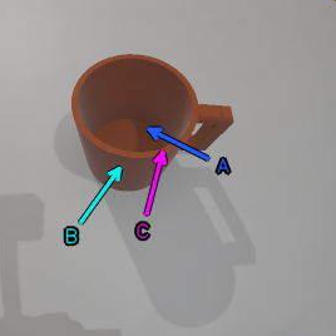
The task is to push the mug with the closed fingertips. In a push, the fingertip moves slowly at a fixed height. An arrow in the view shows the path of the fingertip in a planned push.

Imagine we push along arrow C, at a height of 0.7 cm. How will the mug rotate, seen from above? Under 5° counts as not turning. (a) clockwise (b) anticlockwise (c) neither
b
